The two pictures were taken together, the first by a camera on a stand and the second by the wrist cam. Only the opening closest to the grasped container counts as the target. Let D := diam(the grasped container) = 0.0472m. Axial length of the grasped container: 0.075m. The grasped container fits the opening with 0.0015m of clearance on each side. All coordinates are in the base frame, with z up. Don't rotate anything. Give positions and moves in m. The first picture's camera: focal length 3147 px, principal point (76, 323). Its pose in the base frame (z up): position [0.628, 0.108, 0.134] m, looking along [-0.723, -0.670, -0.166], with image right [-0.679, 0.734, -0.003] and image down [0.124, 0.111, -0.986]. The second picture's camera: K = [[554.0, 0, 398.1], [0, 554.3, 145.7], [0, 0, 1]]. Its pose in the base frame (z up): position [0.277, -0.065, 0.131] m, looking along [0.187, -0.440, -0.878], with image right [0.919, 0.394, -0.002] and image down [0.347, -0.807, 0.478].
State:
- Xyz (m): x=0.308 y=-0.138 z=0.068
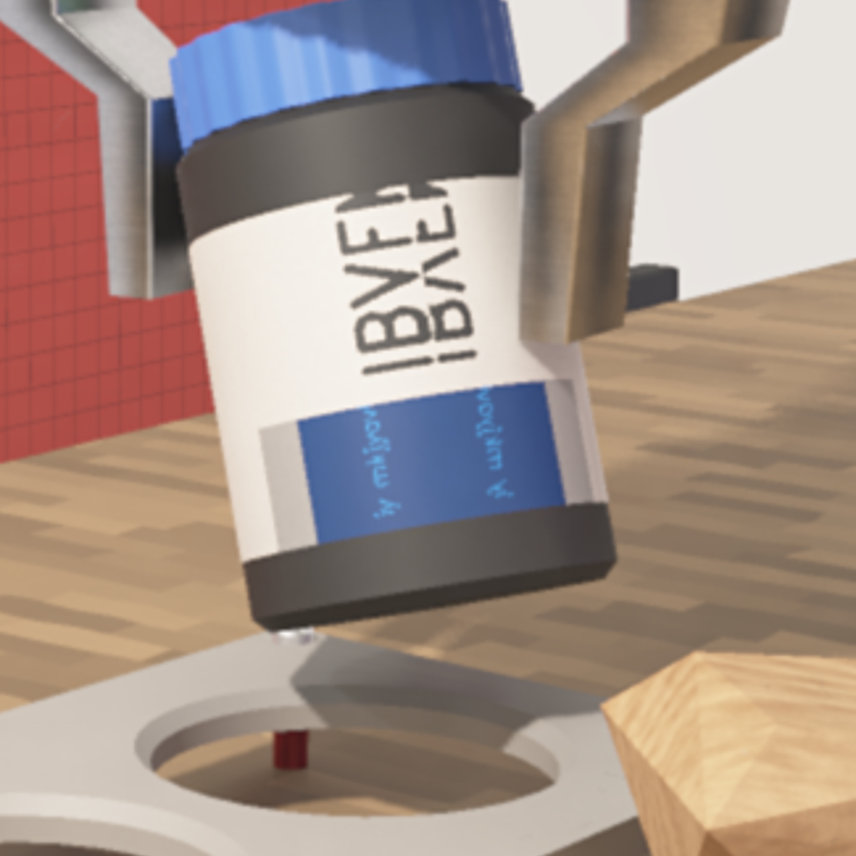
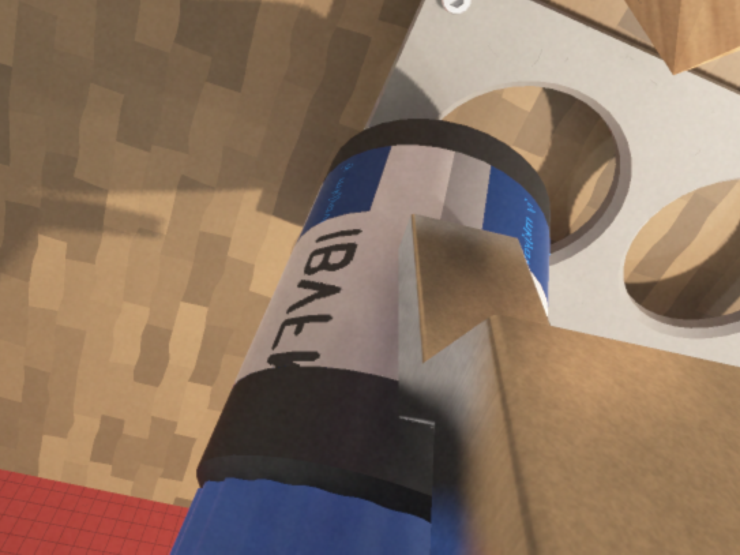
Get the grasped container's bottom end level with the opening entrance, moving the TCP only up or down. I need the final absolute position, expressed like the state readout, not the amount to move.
x=0.308 y=-0.138 z=0.055

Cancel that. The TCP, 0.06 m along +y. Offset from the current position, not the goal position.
x=0.000 y=0.060 z=0.000
